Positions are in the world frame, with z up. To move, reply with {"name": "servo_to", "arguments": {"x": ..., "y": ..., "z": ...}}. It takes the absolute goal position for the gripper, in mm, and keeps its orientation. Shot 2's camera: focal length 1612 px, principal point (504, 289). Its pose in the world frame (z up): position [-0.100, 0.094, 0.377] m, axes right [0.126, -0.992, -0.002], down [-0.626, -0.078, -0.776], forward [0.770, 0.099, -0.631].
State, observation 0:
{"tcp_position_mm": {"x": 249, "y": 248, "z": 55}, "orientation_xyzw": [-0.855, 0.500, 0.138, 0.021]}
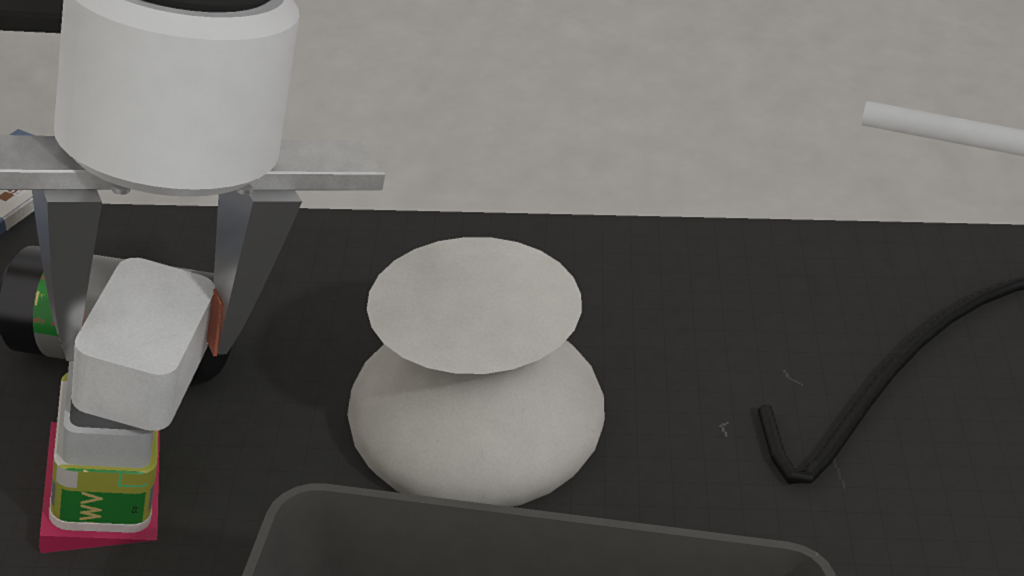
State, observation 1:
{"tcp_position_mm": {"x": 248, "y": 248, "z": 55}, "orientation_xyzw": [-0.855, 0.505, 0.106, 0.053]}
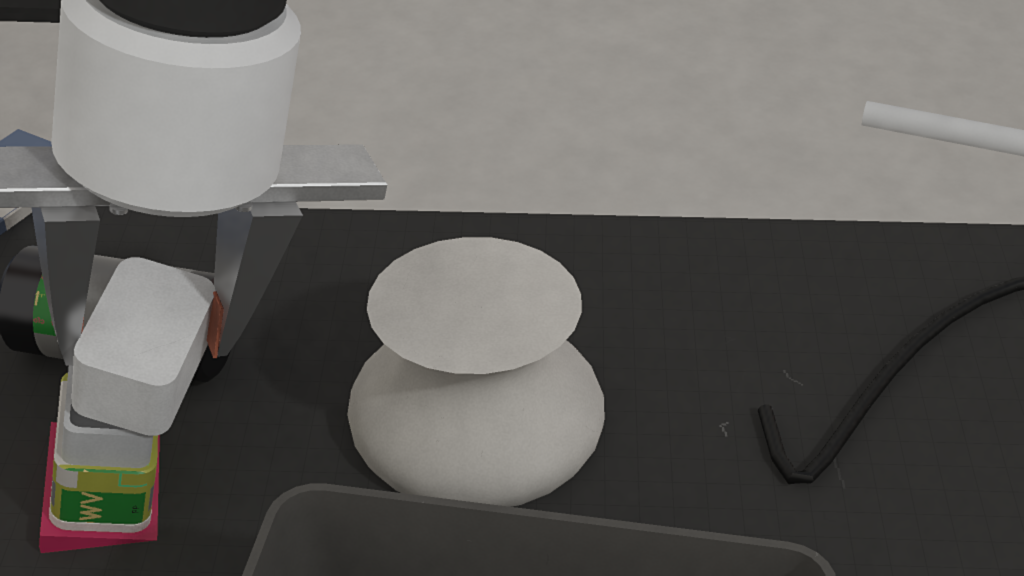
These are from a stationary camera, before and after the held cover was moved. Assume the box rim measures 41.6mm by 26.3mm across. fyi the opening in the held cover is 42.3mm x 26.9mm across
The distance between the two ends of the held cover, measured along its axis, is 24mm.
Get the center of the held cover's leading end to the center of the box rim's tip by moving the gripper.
{"name": "servo_to", "arguments": {"x": 244, "y": 257, "z": 51}}

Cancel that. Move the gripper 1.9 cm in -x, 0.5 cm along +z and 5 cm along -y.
{"name": "servo_to", "arguments": {"x": 229, "y": 198, "z": 60}}
